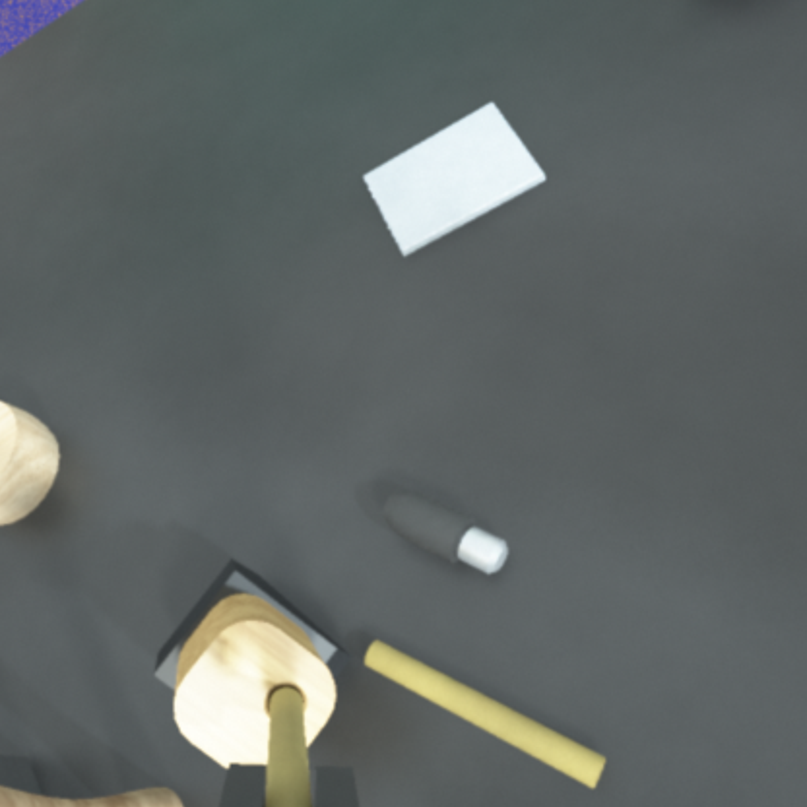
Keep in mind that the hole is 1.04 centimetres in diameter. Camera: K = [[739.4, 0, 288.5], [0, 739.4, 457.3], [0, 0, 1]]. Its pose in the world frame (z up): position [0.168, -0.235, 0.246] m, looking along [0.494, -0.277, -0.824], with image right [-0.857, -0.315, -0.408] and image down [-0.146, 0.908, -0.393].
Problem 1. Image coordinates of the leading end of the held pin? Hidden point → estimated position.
(286, 704)

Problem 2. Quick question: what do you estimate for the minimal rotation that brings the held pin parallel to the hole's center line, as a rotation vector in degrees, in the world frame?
[0, -6, 2]

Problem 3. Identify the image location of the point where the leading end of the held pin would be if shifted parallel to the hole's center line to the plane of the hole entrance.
(285, 702)

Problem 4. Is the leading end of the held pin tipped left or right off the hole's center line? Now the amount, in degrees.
right, 6.0 deg

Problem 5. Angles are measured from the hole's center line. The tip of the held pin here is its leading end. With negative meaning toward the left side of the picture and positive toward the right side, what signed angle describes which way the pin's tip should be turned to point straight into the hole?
-6.0°

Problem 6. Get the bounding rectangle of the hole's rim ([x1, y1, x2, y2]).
[266, 684, 304, 722]

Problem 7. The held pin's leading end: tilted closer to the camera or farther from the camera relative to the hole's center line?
farther

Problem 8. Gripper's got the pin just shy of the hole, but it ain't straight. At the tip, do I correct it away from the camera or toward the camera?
Toward

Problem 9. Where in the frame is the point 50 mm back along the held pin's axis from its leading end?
(288, 785)

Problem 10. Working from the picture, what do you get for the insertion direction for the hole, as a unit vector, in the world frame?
[0.60, -0.25, -0.76]

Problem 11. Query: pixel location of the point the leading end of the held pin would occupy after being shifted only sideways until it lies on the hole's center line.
(286, 705)

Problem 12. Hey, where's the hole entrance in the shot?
(285, 703)

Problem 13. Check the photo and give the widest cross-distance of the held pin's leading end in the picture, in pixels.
33 px

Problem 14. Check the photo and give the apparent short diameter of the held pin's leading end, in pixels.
33 px

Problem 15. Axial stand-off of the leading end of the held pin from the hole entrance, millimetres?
2 mm
